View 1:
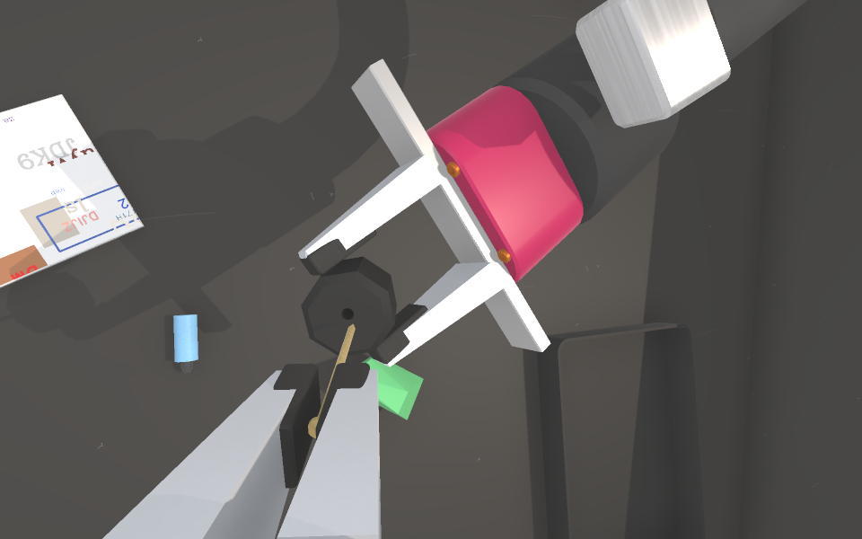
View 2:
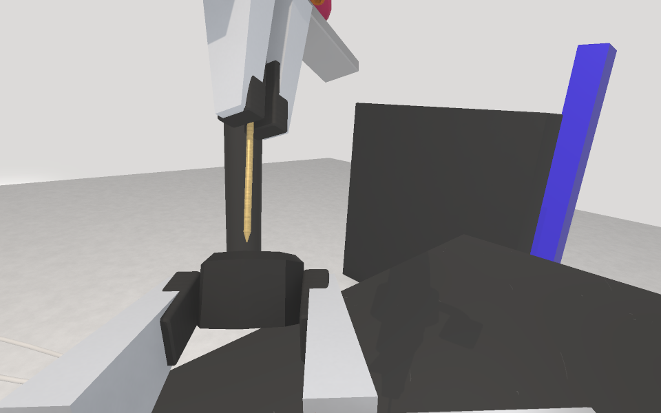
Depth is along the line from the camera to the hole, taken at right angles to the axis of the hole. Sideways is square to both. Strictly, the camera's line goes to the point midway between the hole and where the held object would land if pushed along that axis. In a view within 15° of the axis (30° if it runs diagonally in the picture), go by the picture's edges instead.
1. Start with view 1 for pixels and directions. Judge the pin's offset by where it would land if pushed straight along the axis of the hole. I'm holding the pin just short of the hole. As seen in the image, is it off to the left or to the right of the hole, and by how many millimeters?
To the right, 2.4 mm
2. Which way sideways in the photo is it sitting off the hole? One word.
right
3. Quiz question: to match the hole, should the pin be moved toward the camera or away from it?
Toward it
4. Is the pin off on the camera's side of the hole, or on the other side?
the other side
